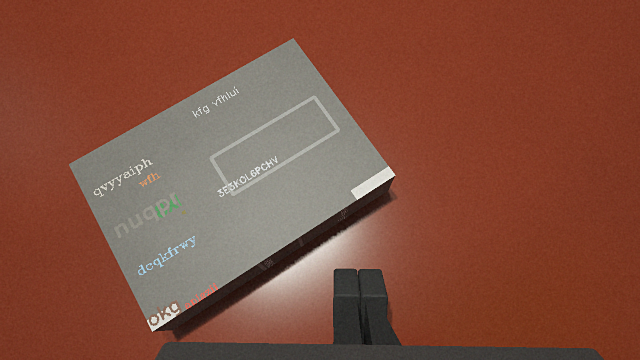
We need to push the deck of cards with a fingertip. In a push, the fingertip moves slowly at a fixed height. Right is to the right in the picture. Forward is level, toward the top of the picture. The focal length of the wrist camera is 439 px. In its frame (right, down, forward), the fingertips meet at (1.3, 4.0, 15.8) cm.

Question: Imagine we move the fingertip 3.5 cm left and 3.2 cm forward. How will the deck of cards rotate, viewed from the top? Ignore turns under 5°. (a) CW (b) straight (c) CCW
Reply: b
